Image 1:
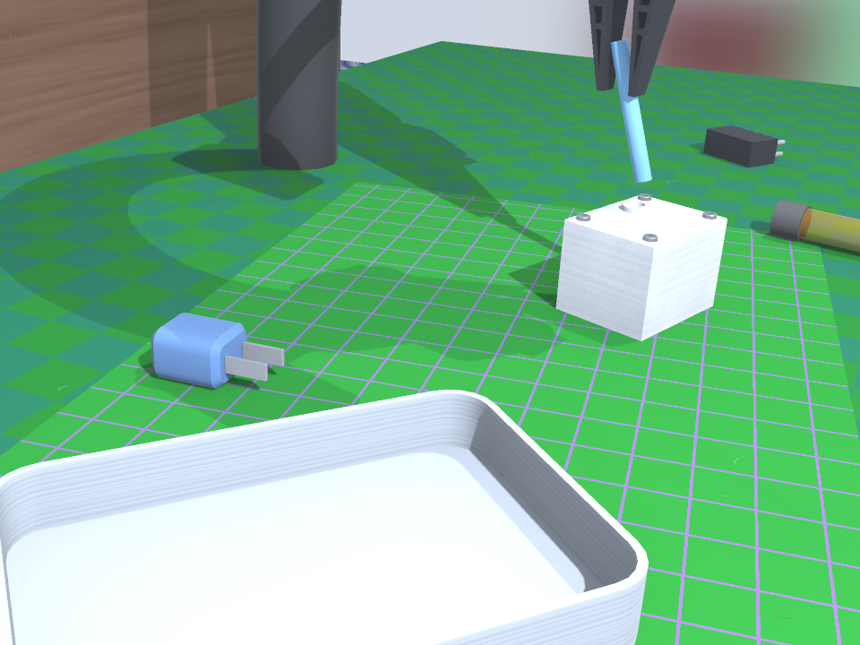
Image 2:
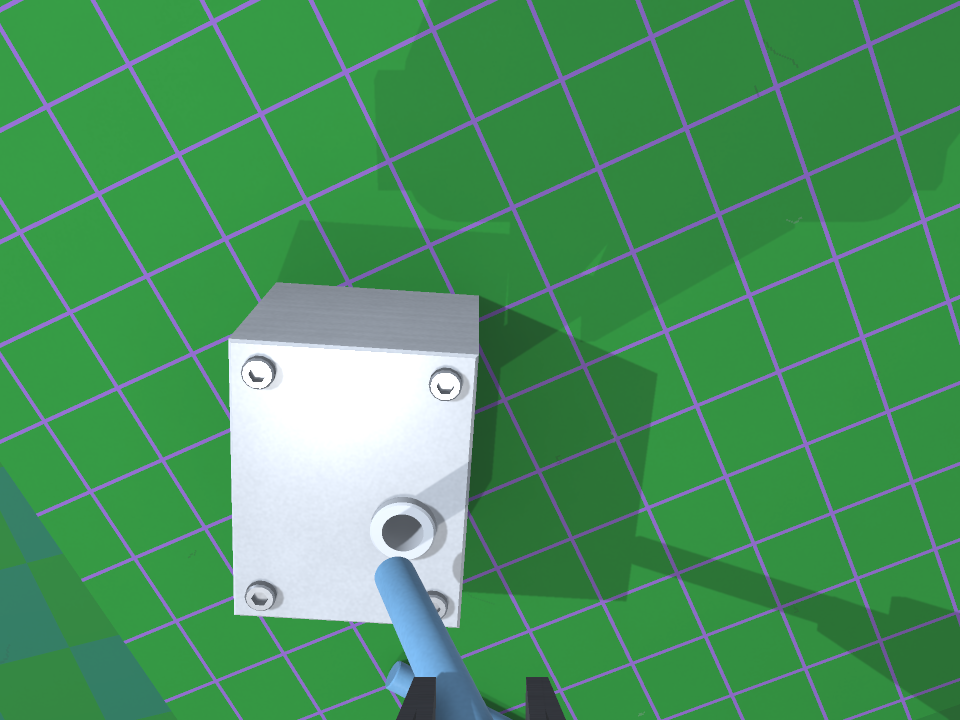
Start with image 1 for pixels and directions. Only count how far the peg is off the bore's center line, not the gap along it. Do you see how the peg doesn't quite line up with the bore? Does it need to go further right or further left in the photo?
It needs to go further left.

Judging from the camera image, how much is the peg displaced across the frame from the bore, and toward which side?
2.0 mm toward the right

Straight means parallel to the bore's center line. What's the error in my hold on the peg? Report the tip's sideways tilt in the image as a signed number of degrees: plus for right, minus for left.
17°

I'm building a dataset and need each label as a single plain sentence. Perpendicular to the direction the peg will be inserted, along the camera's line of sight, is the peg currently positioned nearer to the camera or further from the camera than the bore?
It is positioned further from the camera.

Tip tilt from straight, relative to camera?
7° toward the camera.

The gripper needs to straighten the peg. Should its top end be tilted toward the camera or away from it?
toward
